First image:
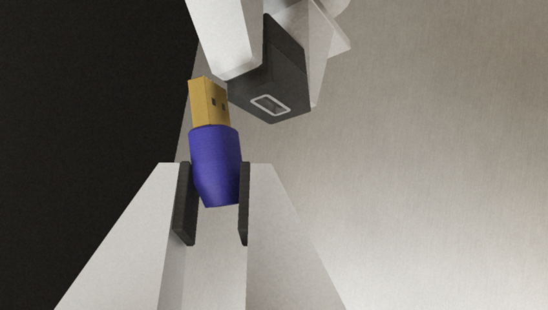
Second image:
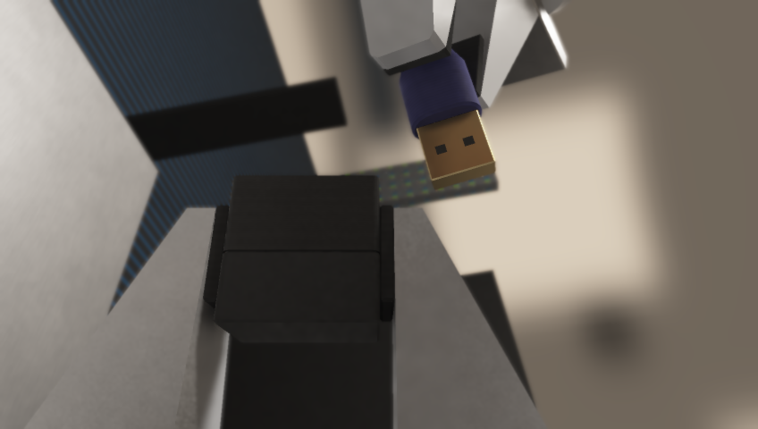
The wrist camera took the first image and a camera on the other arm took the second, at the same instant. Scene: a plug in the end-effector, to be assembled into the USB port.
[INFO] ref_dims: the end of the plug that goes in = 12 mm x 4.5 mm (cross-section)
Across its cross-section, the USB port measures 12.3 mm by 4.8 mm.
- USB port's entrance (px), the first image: (271, 105)
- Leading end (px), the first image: (207, 84)
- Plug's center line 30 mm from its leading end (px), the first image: (222, 204)
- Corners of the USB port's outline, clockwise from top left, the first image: (253, 100), (266, 95), (287, 110), (275, 114)
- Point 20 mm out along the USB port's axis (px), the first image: (275, 166)
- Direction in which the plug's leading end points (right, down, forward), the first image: [-0.15, -0.98, 0.16]
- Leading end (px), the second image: (464, 176)
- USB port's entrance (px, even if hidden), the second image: (311, 197)
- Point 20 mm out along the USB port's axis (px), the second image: (317, 106)
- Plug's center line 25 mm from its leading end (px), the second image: (431, 73)
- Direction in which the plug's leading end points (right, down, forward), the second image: [0.19, 0.88, -0.43]
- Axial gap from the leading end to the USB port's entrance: 0.48 cm
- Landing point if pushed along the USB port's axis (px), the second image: (466, 200)
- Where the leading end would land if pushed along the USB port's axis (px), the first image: (207, 68)
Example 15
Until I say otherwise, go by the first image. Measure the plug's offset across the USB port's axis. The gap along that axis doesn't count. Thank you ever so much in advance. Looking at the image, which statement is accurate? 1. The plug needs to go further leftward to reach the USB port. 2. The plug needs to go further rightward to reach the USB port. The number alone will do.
2
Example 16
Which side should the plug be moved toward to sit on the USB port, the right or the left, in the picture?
right
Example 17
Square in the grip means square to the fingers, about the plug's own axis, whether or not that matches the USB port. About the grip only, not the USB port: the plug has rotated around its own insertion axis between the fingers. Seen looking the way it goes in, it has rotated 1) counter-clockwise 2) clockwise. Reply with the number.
1
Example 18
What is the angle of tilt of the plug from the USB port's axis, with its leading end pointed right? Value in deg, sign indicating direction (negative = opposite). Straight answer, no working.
-5
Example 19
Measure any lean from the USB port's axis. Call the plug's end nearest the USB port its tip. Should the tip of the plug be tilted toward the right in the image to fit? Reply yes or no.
yes
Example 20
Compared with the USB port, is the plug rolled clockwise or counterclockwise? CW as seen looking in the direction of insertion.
Clockwise
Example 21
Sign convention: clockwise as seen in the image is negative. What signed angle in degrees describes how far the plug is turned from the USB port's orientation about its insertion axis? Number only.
-14
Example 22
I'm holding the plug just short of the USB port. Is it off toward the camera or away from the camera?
It's off toward the camera.
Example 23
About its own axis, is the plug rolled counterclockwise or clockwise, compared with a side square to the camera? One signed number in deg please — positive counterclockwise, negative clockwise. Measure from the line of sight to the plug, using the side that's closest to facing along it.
26
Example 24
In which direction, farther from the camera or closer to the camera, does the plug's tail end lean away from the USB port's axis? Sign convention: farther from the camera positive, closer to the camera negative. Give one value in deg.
10
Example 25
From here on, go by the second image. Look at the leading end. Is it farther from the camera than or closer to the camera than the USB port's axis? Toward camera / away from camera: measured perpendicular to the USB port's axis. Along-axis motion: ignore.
Farther
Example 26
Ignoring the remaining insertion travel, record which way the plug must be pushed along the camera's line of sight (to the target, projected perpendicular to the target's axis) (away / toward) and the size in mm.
Toward, 1.6 mm
